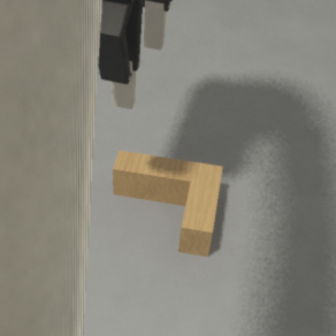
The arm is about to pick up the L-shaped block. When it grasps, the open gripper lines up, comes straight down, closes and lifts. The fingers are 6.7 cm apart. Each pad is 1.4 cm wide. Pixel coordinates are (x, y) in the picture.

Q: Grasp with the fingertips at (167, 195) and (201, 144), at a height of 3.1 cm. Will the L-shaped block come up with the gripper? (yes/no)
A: no
